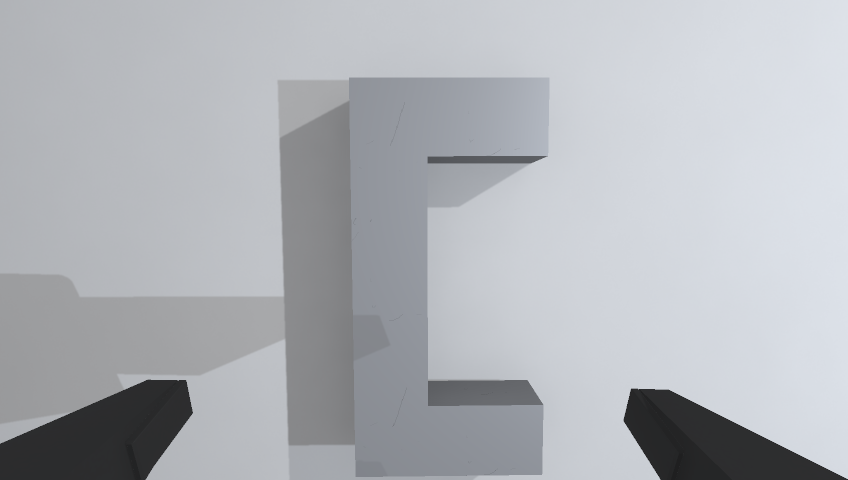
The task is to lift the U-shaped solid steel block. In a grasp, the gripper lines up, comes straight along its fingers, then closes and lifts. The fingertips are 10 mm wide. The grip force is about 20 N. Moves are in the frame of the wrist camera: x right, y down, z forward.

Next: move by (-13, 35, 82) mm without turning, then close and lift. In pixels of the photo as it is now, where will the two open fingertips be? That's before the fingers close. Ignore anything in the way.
(269, 402) and (504, 406)

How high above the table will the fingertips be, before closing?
-9 mm

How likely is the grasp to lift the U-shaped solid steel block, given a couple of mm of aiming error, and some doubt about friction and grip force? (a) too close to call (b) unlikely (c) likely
b

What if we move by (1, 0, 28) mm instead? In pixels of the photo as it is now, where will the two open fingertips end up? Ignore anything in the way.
(247, 360) and (584, 367)

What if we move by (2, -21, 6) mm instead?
(210, 304) and (620, 313)

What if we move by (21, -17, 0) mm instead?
(276, 326) and (710, 335)

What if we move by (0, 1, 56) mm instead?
(277, 340) and (551, 346)
